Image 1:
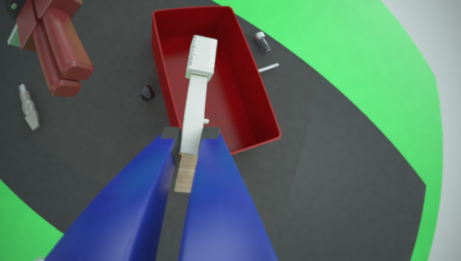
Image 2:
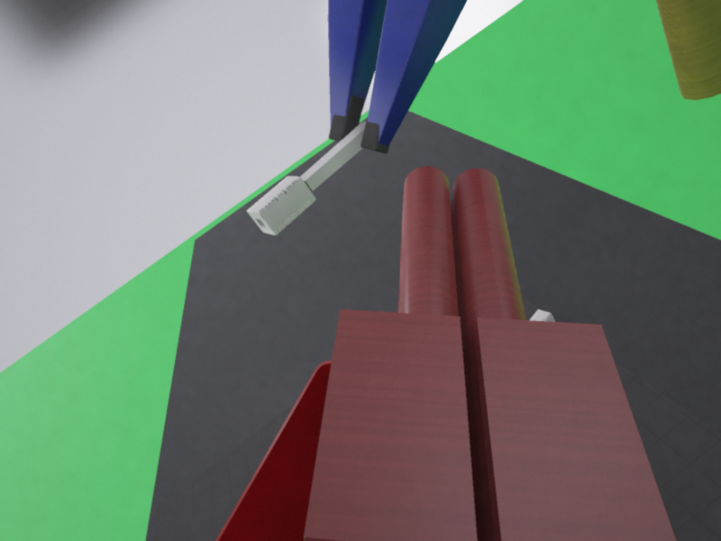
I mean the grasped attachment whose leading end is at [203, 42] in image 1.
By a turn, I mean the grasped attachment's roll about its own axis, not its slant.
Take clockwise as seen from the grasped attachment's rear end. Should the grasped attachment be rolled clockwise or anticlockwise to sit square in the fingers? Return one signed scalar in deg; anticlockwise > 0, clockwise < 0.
19
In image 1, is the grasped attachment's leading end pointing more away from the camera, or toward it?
Away
